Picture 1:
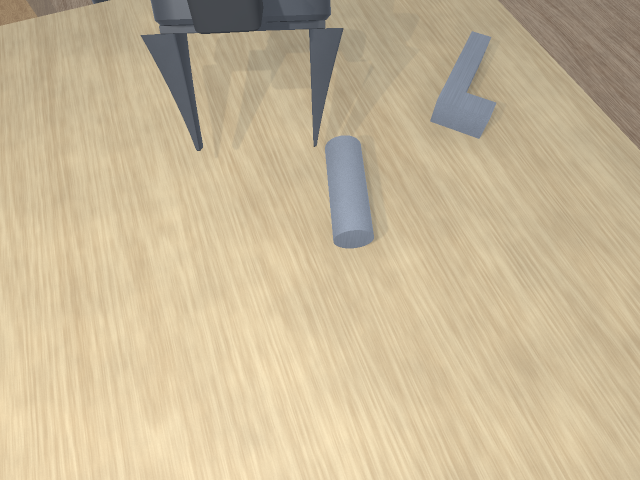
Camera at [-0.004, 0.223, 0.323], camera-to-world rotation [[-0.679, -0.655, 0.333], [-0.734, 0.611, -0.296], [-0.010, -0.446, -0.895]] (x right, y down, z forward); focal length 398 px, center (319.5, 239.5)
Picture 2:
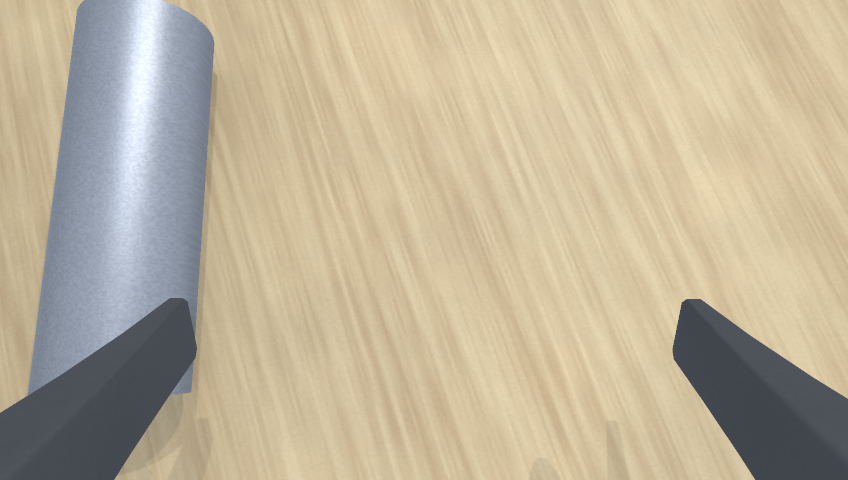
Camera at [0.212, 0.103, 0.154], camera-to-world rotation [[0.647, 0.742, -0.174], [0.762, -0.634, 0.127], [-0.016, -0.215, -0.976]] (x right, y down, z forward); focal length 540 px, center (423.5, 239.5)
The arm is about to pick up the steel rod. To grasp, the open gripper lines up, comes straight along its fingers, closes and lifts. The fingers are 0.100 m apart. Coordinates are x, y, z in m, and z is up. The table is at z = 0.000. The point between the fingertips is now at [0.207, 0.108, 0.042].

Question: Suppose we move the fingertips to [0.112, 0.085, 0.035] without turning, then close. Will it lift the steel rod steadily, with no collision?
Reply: No.
